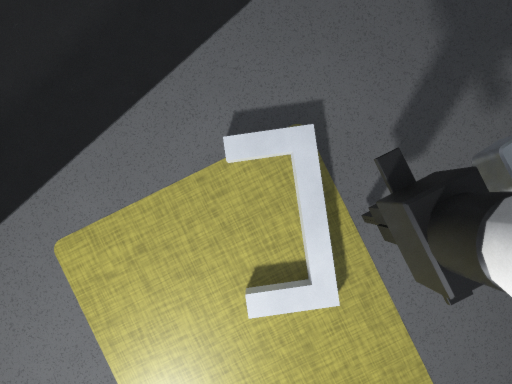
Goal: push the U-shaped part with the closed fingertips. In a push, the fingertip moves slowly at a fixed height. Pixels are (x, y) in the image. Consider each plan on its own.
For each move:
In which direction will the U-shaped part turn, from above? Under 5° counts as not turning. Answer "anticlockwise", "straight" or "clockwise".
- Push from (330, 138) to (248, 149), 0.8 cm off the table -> anticlockwise
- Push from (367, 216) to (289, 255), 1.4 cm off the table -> clockwise
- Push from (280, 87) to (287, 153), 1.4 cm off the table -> straight
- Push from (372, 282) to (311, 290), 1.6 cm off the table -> clockwise
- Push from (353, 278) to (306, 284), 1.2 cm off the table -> clockwise
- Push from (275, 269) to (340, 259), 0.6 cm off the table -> anticlockwise
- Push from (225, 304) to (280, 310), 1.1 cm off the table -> anticlockwise
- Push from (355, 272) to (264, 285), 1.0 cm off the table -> clockwise
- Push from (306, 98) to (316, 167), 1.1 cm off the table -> clockwise
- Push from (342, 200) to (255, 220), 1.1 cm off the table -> anticlockwise
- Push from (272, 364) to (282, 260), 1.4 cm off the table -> straight
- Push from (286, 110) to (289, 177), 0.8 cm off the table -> straight
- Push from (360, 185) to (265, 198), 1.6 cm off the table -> anticlockwise
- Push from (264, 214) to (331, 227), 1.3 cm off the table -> straight
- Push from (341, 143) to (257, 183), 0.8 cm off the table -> anticlockwise
